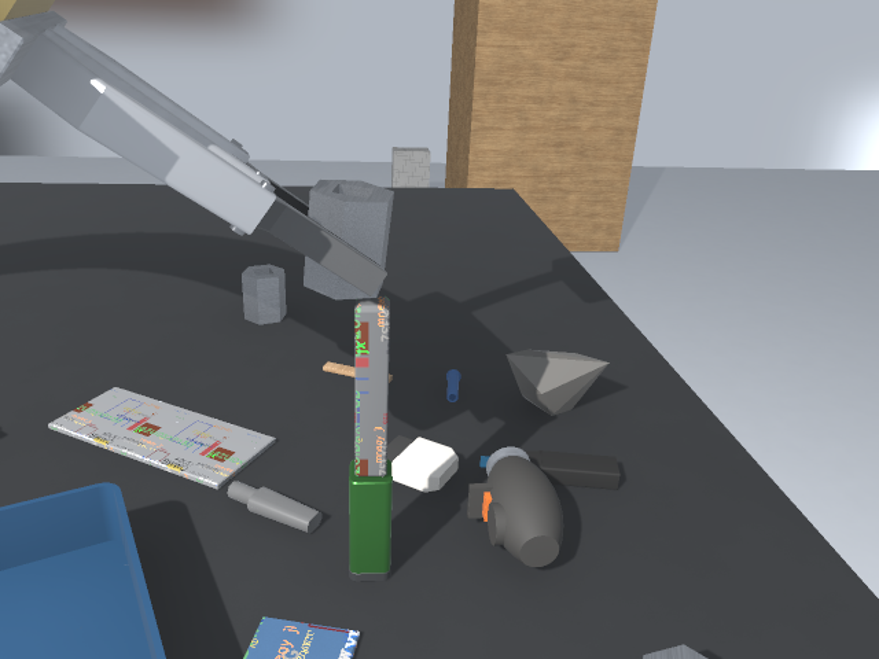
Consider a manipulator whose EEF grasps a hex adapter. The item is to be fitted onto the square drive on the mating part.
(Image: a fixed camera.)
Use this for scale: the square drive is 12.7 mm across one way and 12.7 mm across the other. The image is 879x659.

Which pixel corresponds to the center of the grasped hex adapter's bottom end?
(344, 284)
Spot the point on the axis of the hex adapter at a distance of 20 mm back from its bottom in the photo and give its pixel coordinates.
(349, 234)
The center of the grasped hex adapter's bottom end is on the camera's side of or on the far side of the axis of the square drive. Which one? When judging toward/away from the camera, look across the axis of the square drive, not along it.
Far side
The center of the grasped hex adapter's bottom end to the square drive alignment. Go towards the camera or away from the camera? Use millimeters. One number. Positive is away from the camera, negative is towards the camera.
-9.2
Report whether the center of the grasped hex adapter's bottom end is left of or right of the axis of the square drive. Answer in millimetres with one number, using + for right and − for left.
-10.6
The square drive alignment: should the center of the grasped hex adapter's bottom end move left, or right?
Right
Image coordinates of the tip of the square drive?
(372, 300)
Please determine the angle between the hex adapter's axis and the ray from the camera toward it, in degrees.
67.8
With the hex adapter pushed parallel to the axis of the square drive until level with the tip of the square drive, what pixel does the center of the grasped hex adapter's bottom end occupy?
(344, 291)
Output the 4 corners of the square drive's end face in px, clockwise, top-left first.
(358, 294), (386, 295), (387, 306), (357, 306)
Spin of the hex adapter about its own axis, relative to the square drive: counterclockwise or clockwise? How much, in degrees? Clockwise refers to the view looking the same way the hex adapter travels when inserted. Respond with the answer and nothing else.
8.7° clockwise
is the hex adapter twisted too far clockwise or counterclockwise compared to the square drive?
clockwise
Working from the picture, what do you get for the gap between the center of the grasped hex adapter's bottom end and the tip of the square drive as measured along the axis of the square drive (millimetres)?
2.6
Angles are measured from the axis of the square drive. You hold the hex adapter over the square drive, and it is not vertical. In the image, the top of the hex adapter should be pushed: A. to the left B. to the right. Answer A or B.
A
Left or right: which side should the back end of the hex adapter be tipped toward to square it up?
Left
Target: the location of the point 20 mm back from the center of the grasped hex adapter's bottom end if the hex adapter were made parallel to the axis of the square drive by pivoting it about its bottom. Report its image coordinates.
(343, 233)
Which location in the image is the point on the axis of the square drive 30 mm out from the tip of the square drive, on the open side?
(373, 221)
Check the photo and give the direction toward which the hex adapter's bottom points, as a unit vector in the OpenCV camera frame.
[-0.14, 0.90, 0.42]
